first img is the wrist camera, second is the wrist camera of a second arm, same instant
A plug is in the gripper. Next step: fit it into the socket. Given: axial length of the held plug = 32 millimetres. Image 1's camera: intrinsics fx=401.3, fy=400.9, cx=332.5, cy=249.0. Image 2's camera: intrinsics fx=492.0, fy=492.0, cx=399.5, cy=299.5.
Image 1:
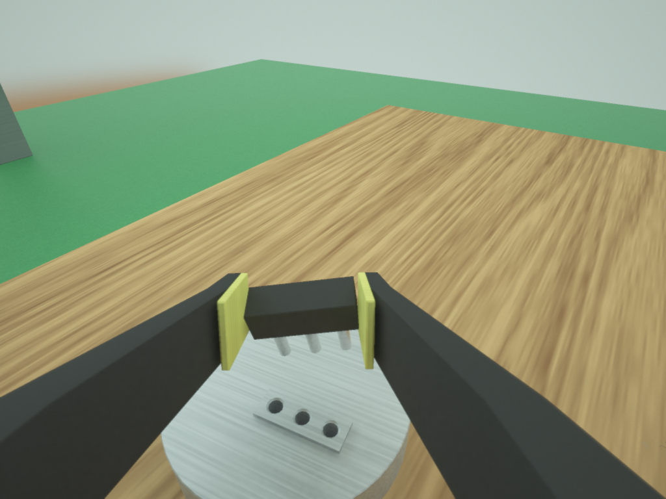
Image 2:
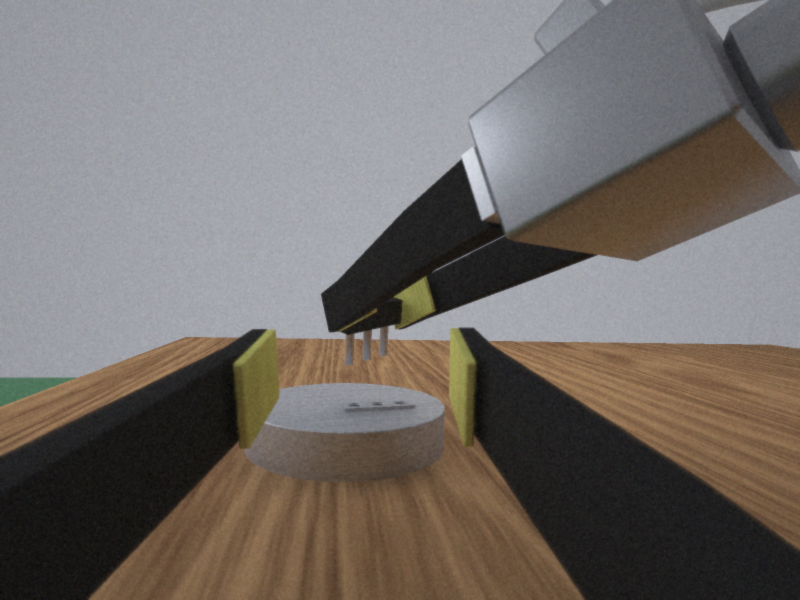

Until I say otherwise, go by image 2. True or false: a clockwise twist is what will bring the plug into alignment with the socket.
True
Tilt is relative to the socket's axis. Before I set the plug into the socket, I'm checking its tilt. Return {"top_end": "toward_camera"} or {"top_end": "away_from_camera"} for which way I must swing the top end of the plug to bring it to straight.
{"top_end": "away_from_camera"}
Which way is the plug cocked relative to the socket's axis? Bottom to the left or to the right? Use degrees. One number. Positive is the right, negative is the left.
-1
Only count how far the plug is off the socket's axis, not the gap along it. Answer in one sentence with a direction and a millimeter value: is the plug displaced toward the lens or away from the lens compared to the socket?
It is displaced 15.8 mm away from the lens.
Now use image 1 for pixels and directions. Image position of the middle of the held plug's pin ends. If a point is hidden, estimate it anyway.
[315, 348]
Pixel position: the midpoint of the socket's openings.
[302, 417]
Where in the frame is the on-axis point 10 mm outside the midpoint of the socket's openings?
[300, 401]
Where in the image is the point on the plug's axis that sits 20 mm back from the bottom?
[306, 317]
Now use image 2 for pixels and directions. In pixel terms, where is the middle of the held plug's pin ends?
[366, 358]
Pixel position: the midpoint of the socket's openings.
[377, 403]
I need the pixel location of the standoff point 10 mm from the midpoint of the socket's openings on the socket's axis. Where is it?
[378, 384]
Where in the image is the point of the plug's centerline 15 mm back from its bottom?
[367, 332]
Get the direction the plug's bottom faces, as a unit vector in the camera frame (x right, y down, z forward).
[-0.05, 0.97, 0.24]
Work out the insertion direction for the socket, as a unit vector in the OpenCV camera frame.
[-0.03, 1.00, 0.03]
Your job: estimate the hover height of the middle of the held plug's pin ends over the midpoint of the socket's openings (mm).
20.6
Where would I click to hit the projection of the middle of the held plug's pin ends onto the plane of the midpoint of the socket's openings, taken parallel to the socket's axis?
[365, 396]
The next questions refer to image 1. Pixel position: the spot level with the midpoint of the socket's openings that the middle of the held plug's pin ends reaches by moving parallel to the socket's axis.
[317, 381]
